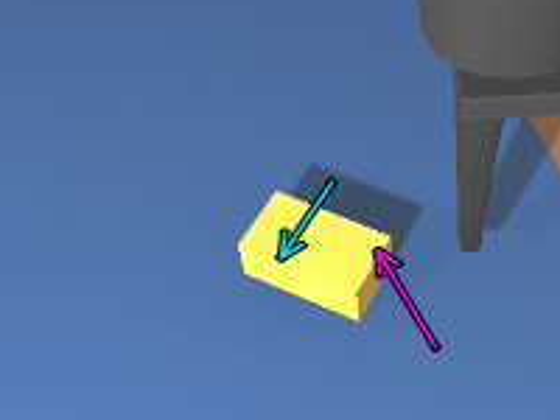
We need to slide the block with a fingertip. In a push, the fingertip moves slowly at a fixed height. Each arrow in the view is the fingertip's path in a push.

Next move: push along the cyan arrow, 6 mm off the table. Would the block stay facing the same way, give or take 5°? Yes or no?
No
